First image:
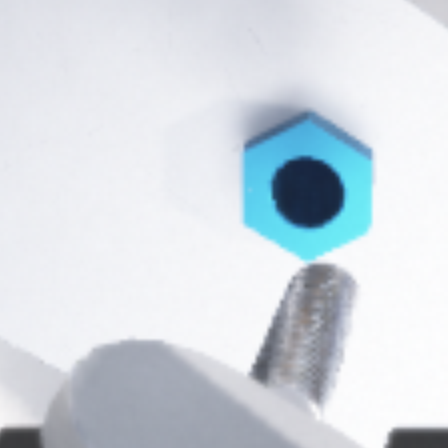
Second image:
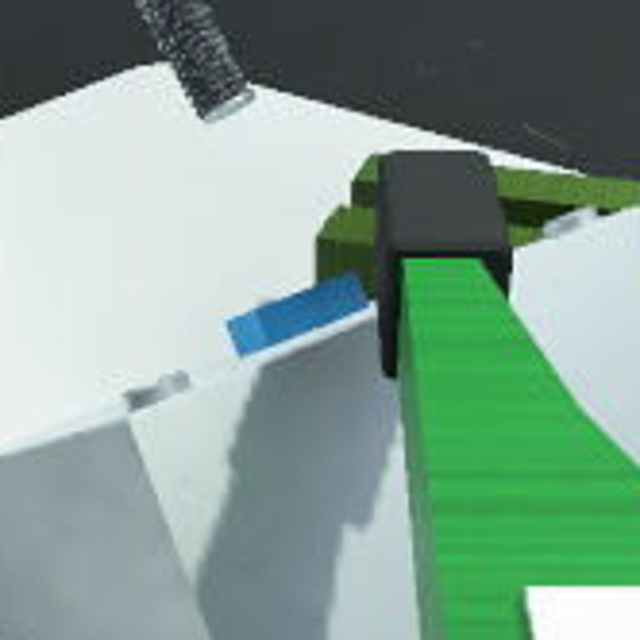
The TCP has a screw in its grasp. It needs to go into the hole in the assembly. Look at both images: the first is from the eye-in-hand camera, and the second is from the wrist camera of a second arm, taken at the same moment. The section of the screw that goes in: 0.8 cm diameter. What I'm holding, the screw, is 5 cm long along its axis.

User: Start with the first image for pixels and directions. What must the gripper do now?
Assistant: Tilt the screw's tail end 6° right and 4° toward the camera, pivoting on its tip. Move the screw 3.7 mm left and 2.6 mm toward the camera. Then slide it straight in.
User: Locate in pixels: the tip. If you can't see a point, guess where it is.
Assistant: (325, 294)
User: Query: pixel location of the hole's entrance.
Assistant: (307, 193)
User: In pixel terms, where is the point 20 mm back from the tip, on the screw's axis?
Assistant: (291, 384)
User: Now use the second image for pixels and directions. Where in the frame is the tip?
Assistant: (229, 111)
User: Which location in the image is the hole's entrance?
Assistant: (290, 295)
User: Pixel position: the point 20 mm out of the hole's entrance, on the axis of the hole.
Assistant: (232, 147)
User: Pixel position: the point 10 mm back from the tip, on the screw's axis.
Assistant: (191, 40)
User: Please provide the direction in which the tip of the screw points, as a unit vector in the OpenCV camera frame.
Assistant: [0.47, 0.88, -0.07]
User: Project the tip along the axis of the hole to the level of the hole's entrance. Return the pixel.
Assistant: (299, 291)
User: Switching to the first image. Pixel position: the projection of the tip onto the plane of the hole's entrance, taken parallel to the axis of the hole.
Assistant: (334, 220)
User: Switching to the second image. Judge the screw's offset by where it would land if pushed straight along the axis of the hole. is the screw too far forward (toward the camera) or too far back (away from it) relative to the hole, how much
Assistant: too far forward, 4.3 mm
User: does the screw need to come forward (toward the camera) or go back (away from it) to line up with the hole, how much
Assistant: back, 4.3 mm
